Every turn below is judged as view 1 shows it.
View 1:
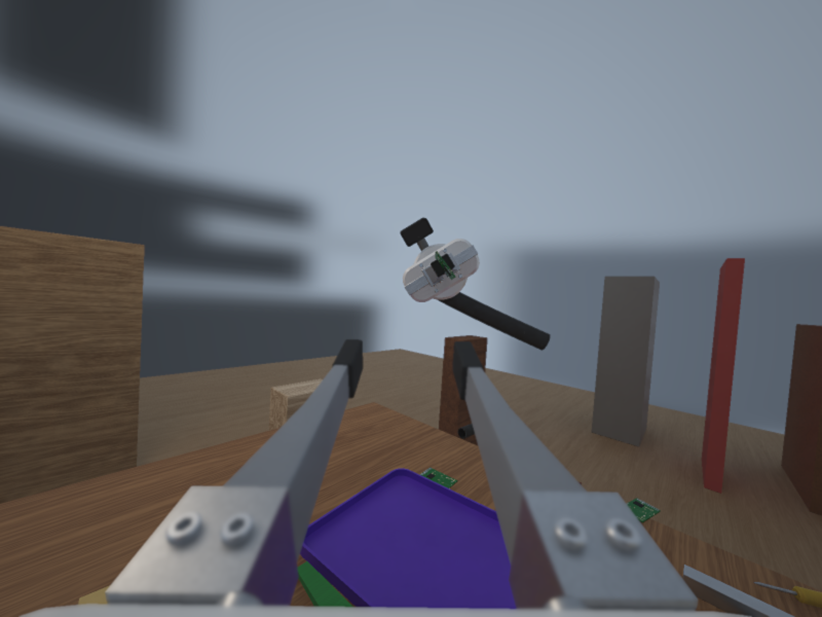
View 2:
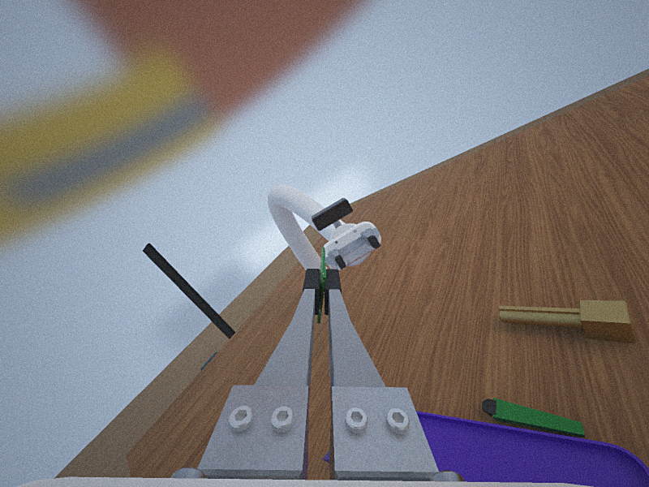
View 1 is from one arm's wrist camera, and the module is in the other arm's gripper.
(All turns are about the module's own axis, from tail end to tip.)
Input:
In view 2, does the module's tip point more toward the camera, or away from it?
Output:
Away
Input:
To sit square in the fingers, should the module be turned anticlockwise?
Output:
No
